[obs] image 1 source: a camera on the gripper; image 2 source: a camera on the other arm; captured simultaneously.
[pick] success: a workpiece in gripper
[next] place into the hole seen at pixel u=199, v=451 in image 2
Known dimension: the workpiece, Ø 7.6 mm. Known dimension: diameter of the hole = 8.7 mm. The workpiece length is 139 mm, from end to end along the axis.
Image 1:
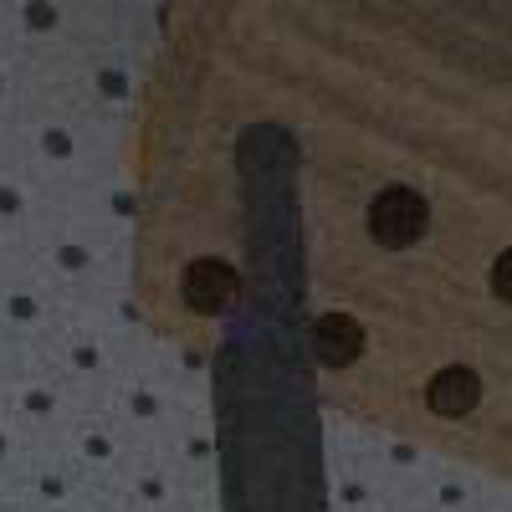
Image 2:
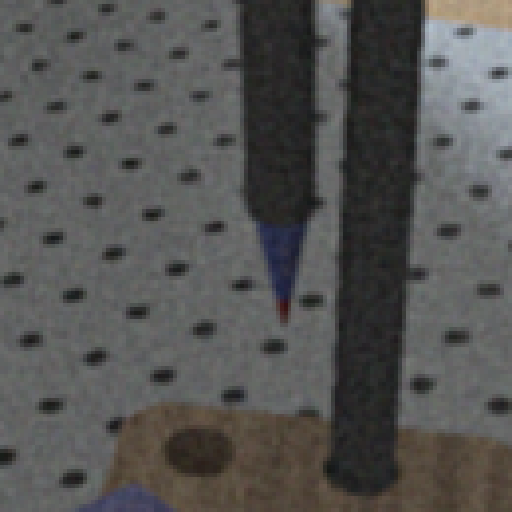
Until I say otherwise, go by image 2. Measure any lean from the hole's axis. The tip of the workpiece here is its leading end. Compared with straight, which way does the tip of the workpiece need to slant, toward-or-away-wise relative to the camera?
Toward the camera

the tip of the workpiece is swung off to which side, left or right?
right

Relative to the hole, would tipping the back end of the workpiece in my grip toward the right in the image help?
Yes

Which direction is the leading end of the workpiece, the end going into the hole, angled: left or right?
right

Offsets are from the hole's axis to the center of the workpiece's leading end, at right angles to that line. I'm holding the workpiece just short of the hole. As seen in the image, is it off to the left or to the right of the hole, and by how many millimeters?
To the right, 9 mm

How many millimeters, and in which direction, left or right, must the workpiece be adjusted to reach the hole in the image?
9 mm, left

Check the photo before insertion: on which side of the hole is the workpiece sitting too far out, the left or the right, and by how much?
The right, 9 mm
